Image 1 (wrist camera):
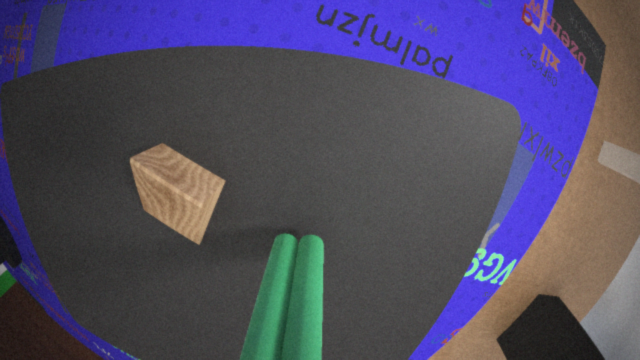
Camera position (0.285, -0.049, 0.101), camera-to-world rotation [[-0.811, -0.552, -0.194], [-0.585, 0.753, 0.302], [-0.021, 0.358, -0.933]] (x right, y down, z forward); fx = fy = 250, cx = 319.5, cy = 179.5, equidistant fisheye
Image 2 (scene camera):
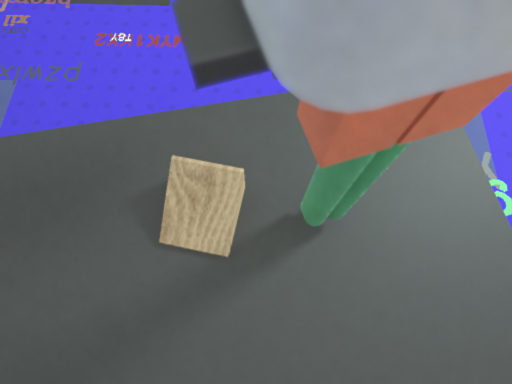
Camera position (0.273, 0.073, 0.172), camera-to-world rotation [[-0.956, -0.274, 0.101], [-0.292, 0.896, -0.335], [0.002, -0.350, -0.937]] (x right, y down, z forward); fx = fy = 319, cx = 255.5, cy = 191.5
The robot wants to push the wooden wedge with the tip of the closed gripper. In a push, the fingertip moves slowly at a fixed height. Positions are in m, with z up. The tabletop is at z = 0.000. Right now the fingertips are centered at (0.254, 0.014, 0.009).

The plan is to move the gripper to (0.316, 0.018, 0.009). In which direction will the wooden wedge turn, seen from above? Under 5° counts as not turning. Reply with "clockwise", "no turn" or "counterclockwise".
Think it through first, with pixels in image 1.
The push goes from (298, 247) to (181, 180).
In image 1, it goes mostly left.
The center of mass is at (175, 194).
The push's line passes above the center of mass.
Pushing left, above the center of mass, turns it counterclockwise.
Answer: counterclockwise
